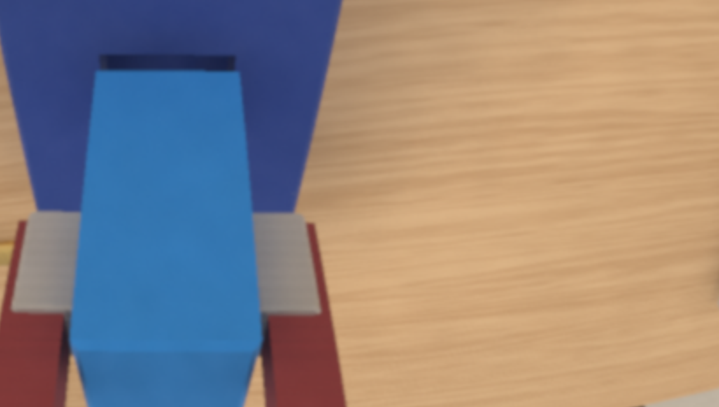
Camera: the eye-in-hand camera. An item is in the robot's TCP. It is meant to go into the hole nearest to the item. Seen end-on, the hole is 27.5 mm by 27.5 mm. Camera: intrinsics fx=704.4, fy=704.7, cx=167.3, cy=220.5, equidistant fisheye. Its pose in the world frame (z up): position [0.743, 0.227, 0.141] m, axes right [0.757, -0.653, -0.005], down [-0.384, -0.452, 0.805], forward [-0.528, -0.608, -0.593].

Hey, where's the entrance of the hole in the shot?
x=167, y=103

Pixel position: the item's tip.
x=167, y=116

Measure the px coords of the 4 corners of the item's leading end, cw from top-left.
x=103, y=71, x=232, y=72, x=223, y=157, x=110, y=156

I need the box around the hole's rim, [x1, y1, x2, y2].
[98, 54, 235, 147]

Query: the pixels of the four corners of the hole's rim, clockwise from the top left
x=98, y=54, x=235, y=55, x=226, y=147, x=106, y=146

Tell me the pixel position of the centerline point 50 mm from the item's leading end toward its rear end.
x=165, y=338

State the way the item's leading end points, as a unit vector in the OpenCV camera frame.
[0.00, -0.80, 0.59]

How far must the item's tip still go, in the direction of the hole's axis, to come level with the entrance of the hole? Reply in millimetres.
7 mm

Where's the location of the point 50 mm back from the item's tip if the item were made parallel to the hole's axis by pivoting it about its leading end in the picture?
x=165, y=338

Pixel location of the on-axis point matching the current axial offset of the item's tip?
x=166, y=126

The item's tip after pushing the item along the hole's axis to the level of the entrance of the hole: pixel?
x=167, y=94

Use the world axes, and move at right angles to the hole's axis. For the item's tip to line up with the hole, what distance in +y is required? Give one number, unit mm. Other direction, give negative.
-2

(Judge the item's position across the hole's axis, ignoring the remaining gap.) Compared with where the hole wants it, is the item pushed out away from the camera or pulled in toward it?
Pulled in

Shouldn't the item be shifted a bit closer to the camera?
No

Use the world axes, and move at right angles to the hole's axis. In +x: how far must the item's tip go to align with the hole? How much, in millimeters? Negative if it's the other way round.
-2

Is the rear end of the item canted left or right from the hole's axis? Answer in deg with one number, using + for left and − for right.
0

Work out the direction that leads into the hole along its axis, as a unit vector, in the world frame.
[0.00, 0.00, -1.00]

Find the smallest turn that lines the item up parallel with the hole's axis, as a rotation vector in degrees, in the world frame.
[0, 0, 0]

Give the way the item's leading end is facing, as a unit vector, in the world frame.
[0.00, 0.00, -1.00]
